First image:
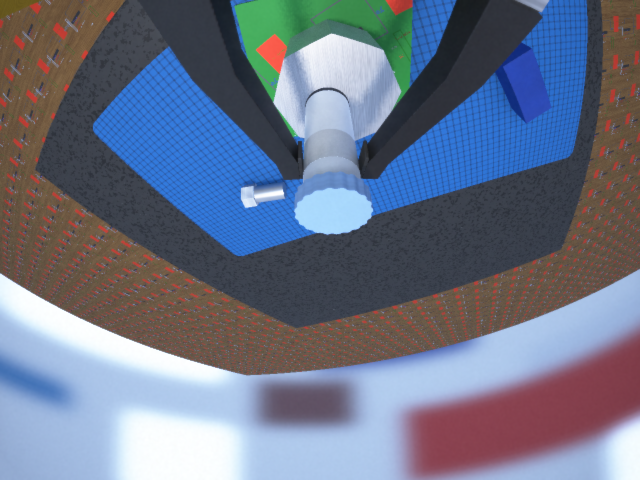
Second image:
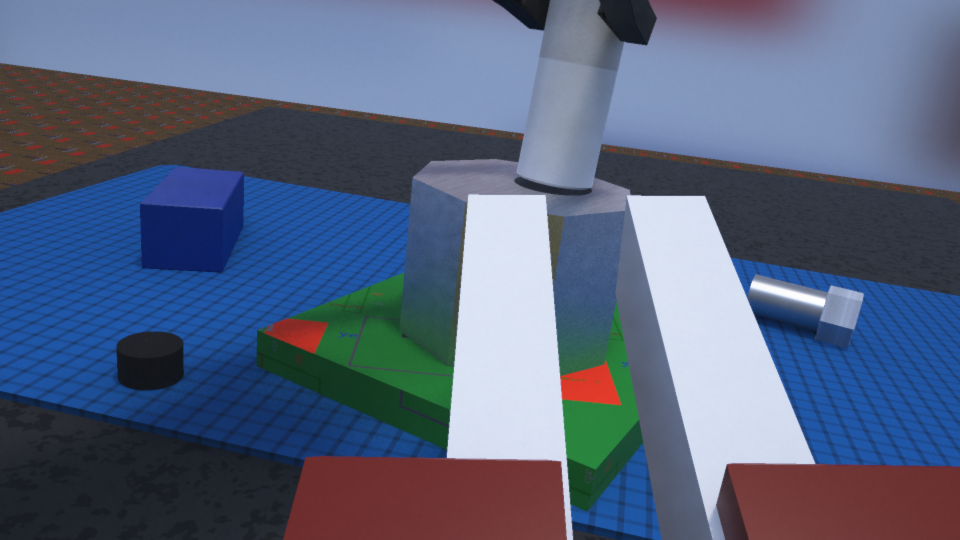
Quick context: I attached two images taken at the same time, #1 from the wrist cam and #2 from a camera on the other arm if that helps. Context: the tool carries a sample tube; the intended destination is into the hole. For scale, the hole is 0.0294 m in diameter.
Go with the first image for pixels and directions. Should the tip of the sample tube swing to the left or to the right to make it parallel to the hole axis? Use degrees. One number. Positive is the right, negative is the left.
-1
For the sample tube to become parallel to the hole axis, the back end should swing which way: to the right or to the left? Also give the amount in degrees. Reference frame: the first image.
1 deg right
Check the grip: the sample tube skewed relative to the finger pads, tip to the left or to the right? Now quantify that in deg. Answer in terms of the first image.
1 deg right
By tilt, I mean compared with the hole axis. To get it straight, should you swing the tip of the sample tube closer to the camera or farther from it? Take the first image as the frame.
farther
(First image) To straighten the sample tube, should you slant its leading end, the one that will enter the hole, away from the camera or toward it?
away
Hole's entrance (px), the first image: (327, 106)
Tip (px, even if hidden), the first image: (327, 107)
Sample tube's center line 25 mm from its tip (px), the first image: (328, 129)
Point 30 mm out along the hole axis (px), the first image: (329, 129)
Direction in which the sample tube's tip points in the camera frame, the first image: [-0.02, -0.86, 0.51]
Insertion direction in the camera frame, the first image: [-0.03, -0.81, 0.59]
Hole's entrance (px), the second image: (553, 185)
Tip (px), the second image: (553, 181)
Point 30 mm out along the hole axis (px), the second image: (565, 104)
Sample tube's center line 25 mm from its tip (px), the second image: (567, 114)
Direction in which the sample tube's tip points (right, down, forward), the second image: [-0.18, 0.95, 0.26]
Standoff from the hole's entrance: 1.4 mm
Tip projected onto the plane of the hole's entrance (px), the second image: (553, 185)
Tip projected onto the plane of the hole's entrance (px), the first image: (327, 106)
